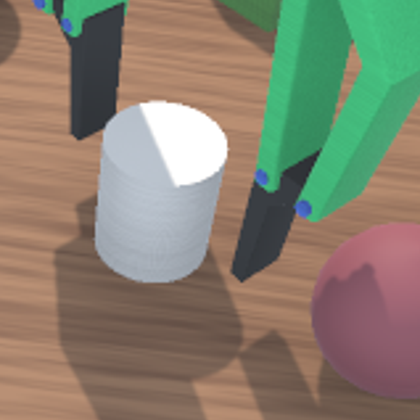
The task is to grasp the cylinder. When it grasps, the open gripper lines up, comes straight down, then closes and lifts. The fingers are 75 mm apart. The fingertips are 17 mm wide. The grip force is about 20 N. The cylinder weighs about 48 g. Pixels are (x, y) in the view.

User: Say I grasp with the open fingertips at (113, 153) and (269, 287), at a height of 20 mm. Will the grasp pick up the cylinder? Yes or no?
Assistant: Yes
